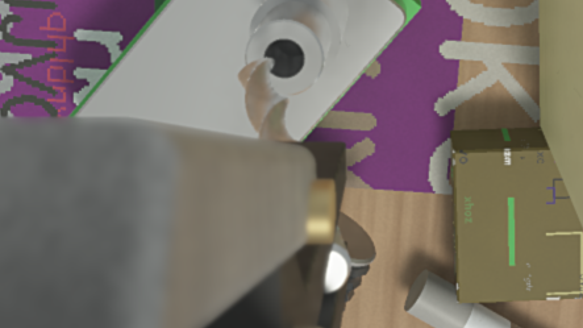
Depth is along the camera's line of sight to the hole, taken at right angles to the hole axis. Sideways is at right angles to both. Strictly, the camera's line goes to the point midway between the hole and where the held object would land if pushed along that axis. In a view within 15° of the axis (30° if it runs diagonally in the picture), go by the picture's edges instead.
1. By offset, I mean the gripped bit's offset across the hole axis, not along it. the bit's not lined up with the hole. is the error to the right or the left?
to the left

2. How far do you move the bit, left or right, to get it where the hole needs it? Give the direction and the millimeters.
3.7 mm right

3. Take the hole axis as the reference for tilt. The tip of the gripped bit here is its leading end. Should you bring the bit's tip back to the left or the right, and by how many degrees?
The right, 16°

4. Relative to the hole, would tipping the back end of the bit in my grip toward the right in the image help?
No

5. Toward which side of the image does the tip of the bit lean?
Left
